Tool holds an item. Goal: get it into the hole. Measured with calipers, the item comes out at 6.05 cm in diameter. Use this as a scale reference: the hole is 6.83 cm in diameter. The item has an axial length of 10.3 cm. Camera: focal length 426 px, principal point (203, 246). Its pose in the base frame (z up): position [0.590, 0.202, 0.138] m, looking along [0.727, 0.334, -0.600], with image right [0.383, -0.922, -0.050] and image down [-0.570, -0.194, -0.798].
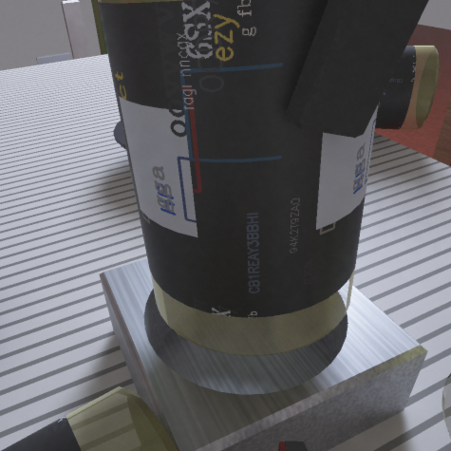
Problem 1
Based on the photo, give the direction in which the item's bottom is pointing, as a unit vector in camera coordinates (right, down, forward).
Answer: [0.09, 0.83, 0.55]
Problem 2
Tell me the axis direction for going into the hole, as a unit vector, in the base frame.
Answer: [0.00, 0.00, -1.00]
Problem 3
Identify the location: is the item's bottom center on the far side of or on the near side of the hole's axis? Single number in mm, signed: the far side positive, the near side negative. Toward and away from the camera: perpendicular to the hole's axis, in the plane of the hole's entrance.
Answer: -3.1
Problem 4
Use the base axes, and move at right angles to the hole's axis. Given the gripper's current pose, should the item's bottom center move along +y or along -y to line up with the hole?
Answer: +y
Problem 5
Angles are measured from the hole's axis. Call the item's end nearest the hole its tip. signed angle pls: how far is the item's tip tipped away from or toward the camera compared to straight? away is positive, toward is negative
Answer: -3°
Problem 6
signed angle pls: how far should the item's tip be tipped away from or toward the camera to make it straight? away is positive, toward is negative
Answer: +3°
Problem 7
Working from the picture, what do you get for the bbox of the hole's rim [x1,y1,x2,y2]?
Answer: [144, 247, 347, 394]
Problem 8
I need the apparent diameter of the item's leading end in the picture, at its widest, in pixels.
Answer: 181
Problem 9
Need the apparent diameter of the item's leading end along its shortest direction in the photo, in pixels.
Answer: 116
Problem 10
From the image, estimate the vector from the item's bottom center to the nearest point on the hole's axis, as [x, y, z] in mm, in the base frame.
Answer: [2.3, 3.0, 0.0]
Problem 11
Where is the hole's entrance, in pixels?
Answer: (243, 306)
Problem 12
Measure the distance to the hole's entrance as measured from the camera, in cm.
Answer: 14.8 cm
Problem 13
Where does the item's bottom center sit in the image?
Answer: (250, 287)
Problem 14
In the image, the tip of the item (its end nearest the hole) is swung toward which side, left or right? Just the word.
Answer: right
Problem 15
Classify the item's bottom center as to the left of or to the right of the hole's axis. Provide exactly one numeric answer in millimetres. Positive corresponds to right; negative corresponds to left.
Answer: 2.2
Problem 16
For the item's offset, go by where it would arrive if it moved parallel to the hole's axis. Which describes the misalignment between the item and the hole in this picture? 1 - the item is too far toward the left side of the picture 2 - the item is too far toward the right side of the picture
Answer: 2
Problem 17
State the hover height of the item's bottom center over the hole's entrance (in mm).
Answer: 12.0
